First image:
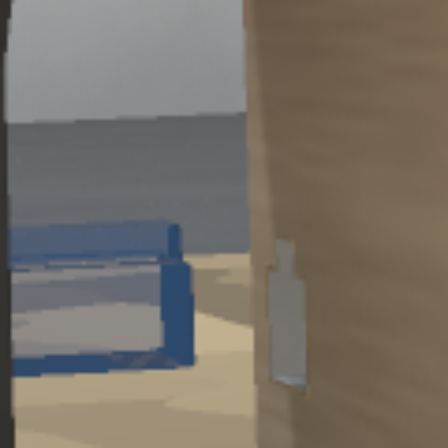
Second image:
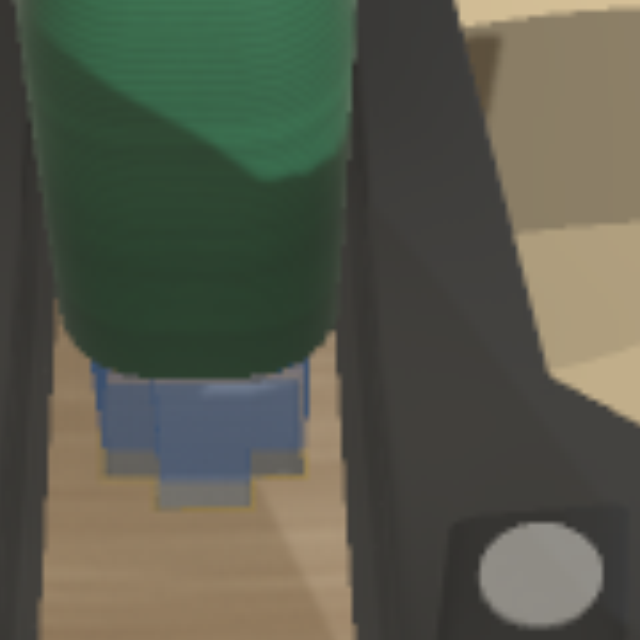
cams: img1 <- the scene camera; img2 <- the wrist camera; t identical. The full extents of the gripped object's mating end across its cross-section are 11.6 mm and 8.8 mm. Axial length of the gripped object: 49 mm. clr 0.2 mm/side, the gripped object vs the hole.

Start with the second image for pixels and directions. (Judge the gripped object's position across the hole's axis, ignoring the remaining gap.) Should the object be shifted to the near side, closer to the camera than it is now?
No
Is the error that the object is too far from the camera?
No
